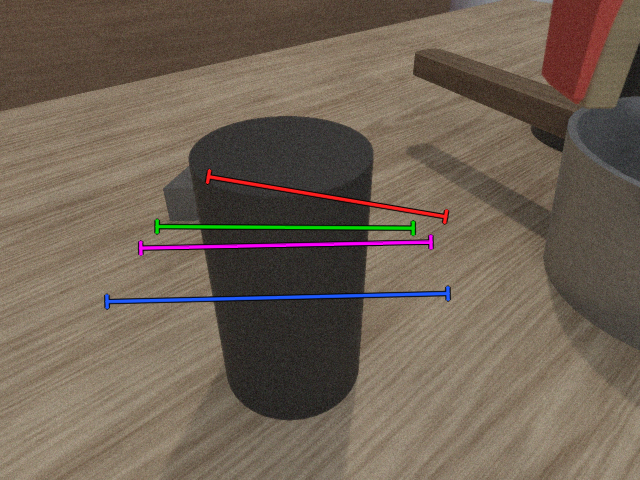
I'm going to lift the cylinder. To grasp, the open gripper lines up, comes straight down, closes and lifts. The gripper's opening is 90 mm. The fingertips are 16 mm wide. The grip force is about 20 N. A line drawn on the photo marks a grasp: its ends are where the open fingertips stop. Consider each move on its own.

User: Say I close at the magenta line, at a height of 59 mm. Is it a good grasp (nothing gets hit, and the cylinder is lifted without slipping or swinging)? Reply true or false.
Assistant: true

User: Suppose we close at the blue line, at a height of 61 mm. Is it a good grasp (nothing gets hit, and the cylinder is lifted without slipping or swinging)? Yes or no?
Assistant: No

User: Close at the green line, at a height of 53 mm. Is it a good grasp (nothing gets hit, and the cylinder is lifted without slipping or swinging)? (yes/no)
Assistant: yes
